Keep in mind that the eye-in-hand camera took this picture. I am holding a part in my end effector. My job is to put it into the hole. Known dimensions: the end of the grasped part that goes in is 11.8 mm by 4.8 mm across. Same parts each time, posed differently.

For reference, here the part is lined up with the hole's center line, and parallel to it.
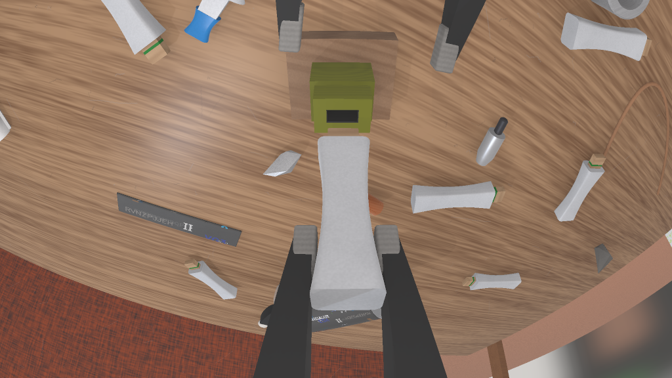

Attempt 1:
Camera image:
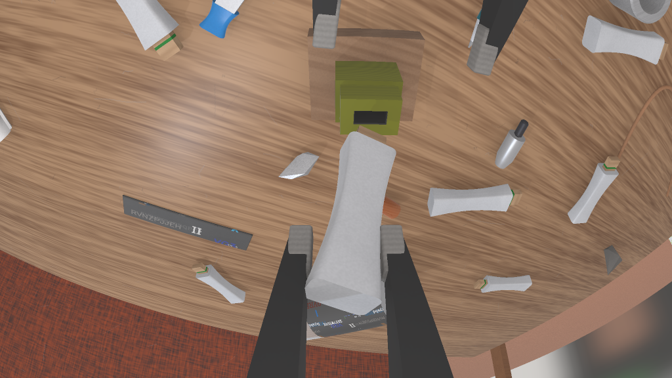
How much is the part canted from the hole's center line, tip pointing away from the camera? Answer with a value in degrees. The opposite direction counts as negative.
3
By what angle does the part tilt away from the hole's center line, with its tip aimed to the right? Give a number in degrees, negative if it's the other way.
10
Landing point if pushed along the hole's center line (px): (369, 125)

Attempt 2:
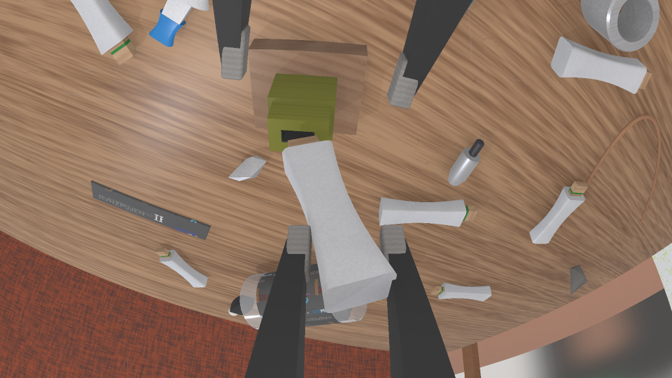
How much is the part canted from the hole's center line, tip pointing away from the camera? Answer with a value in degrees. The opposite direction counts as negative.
11
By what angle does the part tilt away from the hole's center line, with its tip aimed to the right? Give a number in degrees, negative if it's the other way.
-16
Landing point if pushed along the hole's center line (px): (303, 137)

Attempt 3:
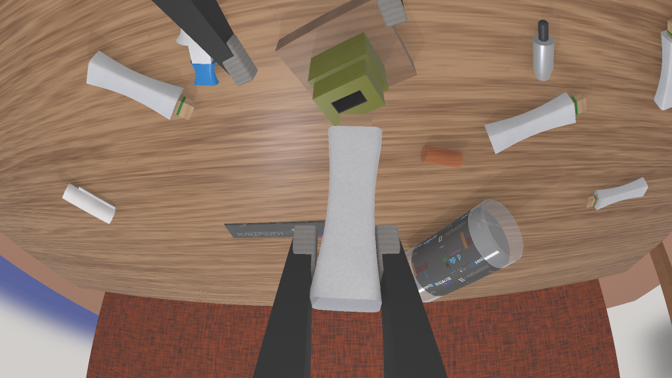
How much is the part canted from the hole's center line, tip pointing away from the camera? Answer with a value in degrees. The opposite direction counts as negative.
-2
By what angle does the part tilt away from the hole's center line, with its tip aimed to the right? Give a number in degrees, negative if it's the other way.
4
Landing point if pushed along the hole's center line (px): (355, 100)

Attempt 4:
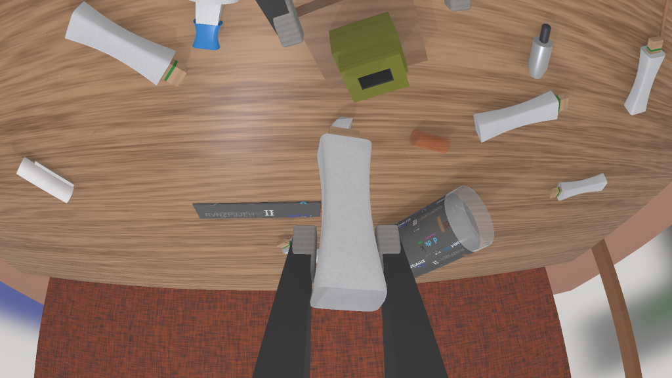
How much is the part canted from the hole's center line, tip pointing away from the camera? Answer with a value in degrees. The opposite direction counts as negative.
10
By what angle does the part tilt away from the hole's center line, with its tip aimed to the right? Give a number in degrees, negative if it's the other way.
2
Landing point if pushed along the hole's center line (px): (340, 106)

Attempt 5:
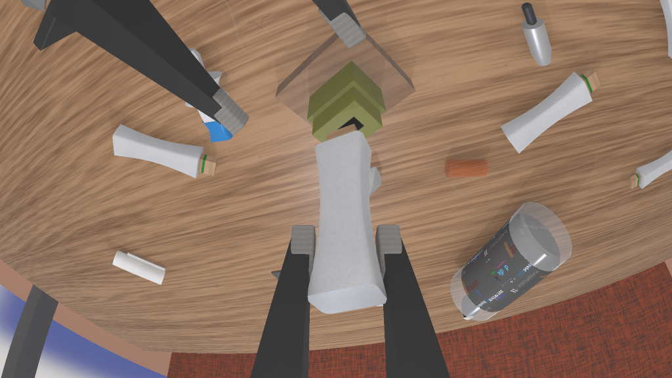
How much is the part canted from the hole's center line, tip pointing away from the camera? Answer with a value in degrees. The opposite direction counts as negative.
0
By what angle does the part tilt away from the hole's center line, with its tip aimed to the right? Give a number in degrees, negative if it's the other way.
0
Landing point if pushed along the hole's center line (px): (342, 123)

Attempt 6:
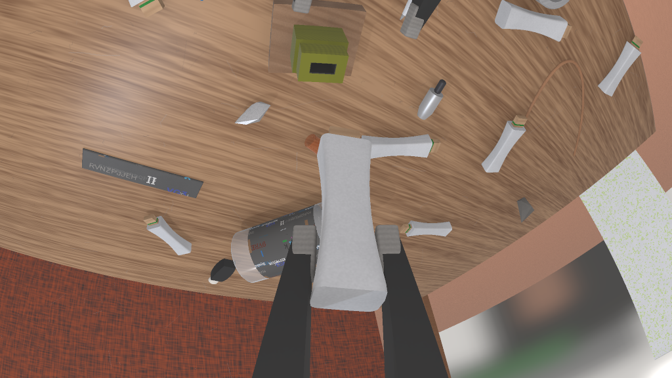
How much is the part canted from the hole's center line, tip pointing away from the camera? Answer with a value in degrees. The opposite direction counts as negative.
8
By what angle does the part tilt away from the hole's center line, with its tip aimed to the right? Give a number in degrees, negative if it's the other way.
8
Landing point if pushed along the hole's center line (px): (324, 63)

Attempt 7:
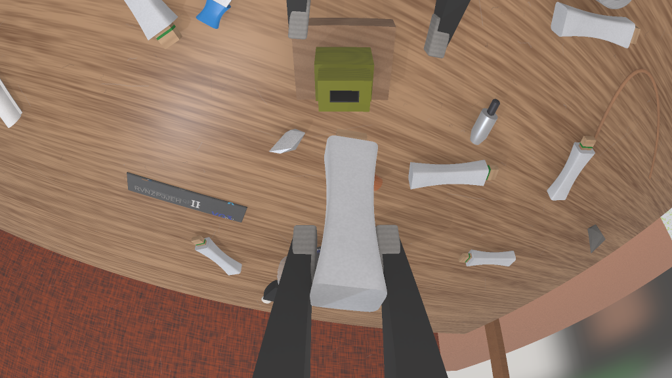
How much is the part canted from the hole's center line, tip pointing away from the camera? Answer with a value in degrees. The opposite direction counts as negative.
5
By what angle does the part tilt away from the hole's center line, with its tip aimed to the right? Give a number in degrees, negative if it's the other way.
2
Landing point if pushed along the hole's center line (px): (348, 96)
